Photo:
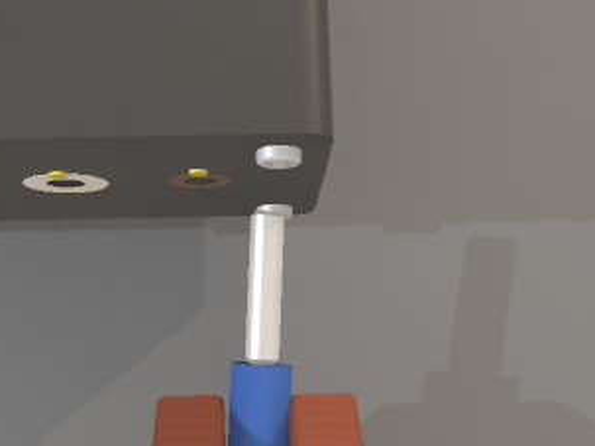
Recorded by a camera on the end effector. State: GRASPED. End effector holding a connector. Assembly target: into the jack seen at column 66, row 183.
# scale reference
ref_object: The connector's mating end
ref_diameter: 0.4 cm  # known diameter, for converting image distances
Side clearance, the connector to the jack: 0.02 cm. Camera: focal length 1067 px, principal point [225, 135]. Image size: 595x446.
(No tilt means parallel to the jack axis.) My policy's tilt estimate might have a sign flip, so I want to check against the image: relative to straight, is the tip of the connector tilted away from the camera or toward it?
The tip is tilted toward the camera.
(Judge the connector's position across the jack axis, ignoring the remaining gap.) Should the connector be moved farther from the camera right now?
No
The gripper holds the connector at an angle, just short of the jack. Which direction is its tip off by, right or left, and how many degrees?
Right, 3.0 degrees
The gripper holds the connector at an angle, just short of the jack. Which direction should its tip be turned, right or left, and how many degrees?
Left, 3.0 degrees
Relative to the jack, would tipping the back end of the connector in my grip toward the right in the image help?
Yes
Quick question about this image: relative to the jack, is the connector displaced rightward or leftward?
It's displaced rightward.
